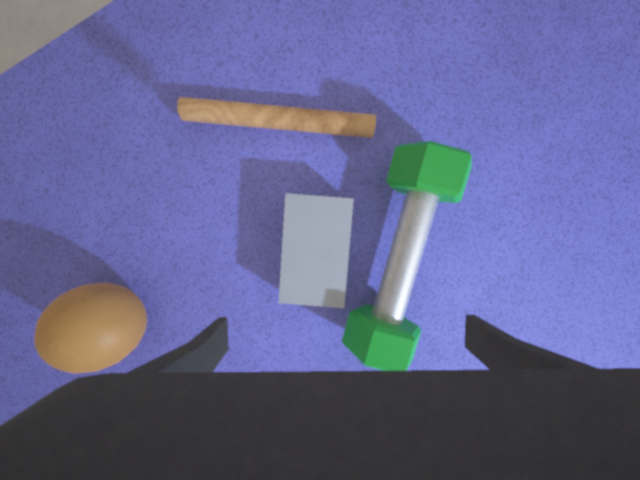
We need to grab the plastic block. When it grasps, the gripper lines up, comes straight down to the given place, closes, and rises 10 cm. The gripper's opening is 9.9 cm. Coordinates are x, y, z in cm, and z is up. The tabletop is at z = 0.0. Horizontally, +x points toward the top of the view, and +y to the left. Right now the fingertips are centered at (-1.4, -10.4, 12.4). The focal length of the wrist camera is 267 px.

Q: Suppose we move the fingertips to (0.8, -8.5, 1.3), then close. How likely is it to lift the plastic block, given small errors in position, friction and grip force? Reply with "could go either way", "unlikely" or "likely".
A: likely

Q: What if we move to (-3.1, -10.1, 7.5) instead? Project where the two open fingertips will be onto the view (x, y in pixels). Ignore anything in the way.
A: (251, 323) and (414, 322)

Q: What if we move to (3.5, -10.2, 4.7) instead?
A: (261, 215) and (405, 213)

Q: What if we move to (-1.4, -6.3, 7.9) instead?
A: (184, 299) and (353, 297)
